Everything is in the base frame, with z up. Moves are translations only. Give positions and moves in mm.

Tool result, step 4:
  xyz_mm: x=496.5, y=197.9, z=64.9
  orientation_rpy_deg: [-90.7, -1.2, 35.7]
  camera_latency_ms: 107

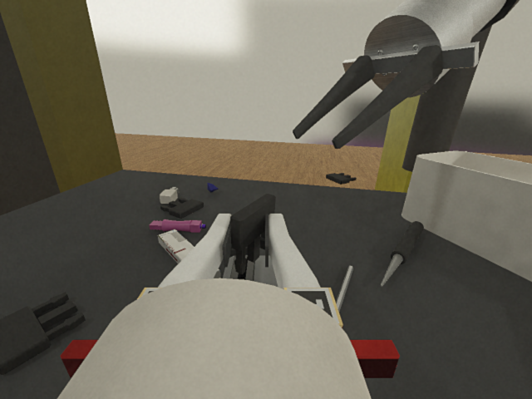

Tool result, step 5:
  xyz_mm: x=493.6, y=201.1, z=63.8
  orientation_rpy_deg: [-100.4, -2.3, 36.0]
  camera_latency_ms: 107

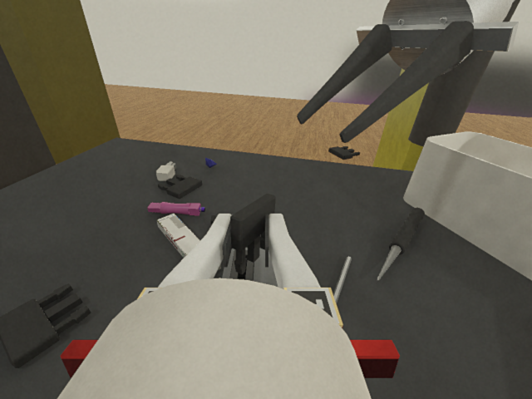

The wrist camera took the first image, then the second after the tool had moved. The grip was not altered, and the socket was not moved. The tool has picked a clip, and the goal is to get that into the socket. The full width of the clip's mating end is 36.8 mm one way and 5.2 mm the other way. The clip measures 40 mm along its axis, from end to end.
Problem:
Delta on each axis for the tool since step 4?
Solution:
x=-2.9, y=3.2, z=-1.1
